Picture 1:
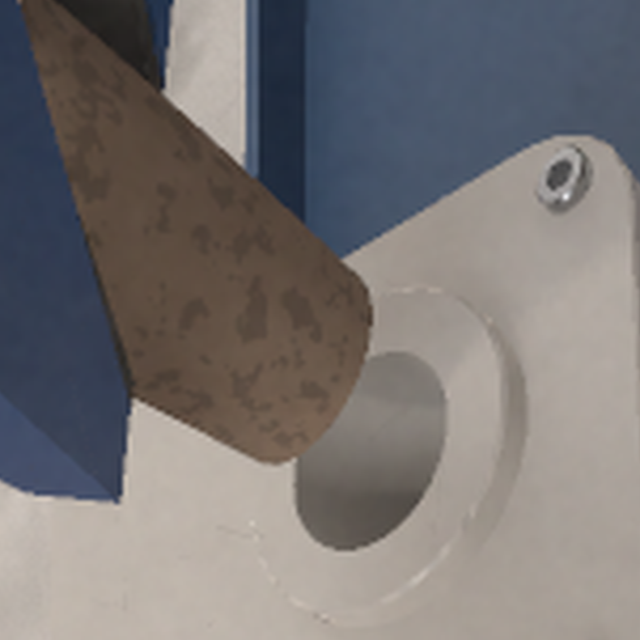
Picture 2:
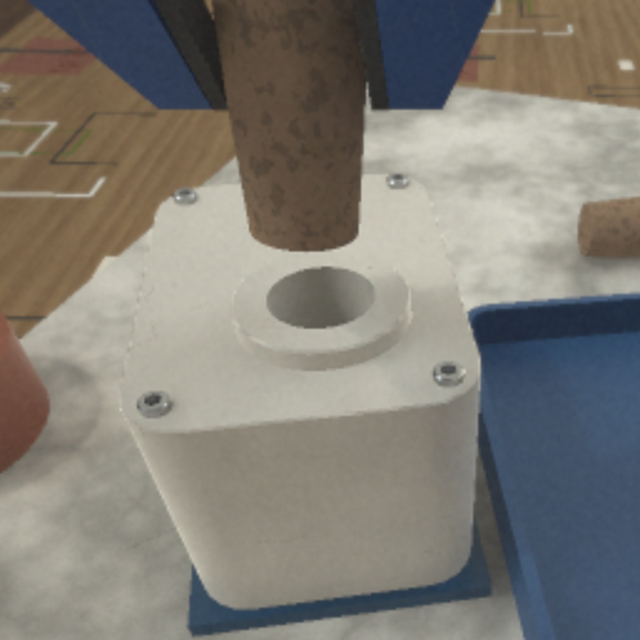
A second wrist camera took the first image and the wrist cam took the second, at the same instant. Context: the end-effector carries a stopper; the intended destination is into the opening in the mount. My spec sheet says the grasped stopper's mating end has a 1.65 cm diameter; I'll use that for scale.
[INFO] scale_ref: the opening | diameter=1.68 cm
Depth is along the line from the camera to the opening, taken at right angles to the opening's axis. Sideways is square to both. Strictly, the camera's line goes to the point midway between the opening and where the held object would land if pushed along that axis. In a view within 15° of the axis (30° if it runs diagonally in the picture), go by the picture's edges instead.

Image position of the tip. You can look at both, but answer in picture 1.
(303,368)

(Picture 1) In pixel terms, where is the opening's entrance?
(366,452)

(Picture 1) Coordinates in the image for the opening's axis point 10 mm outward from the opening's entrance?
(288,398)

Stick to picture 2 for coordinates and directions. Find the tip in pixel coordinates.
(304,229)

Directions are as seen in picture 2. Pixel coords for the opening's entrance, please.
(321,296)

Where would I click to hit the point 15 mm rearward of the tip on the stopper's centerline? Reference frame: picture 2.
(297,104)

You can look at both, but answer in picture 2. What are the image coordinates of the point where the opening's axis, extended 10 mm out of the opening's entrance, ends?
(311,234)

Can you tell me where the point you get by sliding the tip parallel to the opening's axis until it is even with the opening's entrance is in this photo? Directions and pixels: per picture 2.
(317,311)

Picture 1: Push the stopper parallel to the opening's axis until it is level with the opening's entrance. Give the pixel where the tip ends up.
(404,442)

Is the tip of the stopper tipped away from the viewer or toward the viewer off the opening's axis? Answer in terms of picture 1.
toward

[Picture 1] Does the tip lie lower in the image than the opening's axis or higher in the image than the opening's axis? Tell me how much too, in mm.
higher, 2.3 mm

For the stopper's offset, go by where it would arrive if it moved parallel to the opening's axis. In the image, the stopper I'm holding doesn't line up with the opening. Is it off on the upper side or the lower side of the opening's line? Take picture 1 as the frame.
upper

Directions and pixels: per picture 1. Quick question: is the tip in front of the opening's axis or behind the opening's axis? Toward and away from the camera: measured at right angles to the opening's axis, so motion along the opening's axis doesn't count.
in front
